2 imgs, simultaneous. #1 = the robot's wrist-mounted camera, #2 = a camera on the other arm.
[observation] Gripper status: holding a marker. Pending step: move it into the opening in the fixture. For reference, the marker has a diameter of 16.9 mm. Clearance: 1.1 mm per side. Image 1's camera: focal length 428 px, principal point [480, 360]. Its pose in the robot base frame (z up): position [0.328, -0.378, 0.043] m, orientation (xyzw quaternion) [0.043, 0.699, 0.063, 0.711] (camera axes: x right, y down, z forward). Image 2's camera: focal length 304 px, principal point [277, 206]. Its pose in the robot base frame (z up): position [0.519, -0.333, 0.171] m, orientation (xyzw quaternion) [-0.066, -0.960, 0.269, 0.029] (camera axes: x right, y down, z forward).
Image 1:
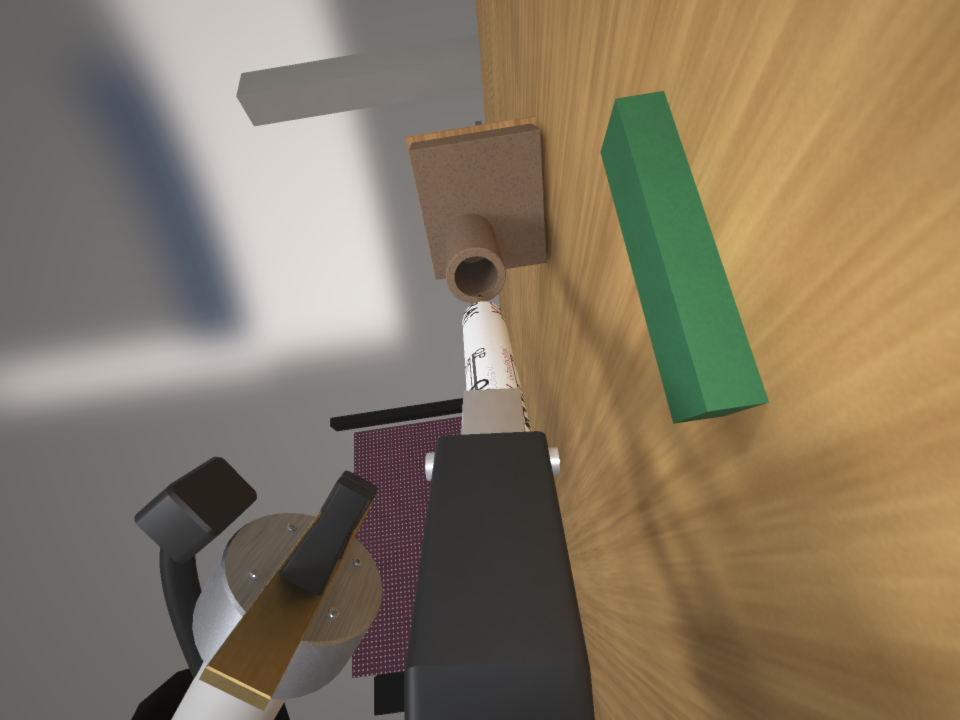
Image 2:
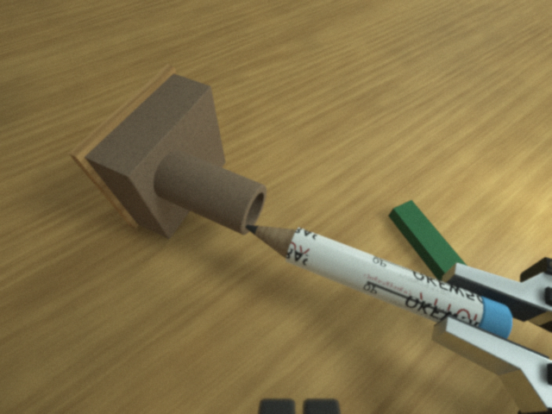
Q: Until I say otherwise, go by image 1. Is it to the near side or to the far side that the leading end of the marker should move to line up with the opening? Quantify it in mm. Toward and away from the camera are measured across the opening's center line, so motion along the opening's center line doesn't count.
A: Near side, 10 mm

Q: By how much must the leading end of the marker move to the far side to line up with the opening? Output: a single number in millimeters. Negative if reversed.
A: -10

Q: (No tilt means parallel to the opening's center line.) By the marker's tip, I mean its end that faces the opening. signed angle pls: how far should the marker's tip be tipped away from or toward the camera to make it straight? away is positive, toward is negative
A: -3°
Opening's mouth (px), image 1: [476, 277]
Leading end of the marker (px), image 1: [479, 296]
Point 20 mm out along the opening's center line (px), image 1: [479, 297]
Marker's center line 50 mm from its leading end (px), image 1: [488, 354]
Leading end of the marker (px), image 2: [246, 226]
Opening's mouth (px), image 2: [255, 210]
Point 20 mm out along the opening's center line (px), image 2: [292, 226]
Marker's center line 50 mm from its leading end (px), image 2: [347, 266]
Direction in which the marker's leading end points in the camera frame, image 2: [-0.92, -0.34, 0.19]
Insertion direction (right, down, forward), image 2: [-0.90, -0.38, 0.21]
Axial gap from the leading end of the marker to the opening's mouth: 0 mm
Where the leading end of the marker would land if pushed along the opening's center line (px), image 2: [245, 226]
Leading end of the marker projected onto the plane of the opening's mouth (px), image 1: [479, 296]
